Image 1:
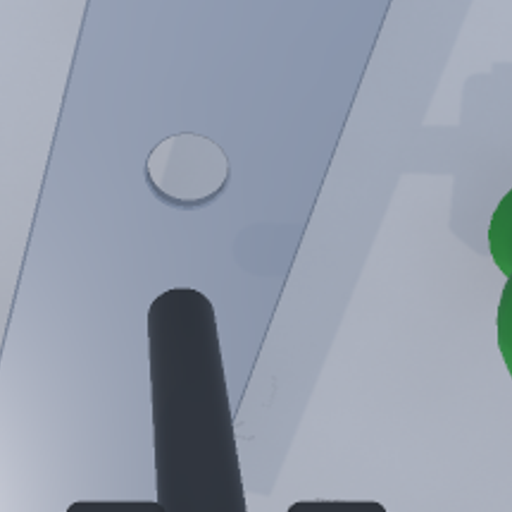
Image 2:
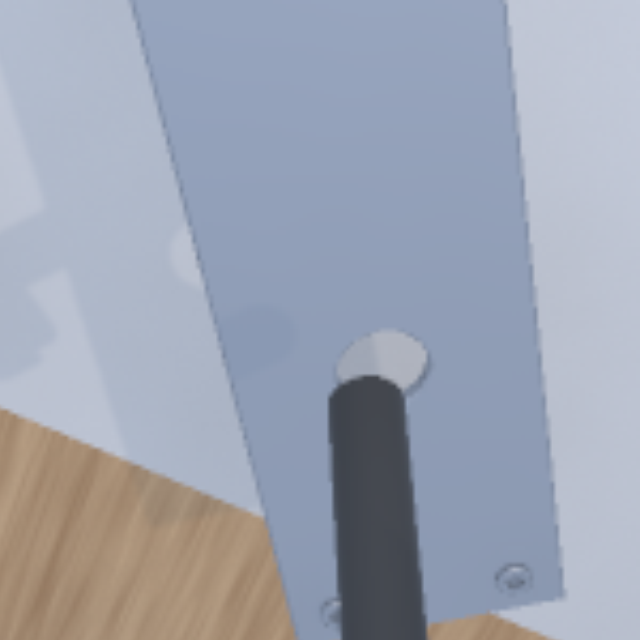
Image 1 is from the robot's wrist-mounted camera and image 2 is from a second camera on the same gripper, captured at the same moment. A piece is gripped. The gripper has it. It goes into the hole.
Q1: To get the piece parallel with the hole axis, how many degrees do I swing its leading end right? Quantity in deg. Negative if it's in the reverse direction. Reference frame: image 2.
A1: -4

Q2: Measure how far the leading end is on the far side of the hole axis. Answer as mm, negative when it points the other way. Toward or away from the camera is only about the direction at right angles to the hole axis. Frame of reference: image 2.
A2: -8.7

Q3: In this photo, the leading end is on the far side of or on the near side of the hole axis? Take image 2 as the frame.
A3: Near side

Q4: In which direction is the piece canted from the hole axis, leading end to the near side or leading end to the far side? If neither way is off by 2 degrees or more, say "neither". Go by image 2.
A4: Near side
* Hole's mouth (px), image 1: (187, 172)
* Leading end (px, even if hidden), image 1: (180, 314)
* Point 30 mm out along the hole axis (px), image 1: (177, 323)
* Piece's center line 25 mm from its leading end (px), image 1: (196, 463)
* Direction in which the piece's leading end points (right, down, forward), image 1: [-0.09, -0.38, 0.92]
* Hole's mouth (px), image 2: (383, 371)
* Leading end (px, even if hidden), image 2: (365, 399)
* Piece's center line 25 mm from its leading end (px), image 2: (381, 604)
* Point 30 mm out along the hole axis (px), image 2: (421, 568)
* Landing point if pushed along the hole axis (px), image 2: (348, 305)
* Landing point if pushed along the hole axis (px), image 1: (185, 239)
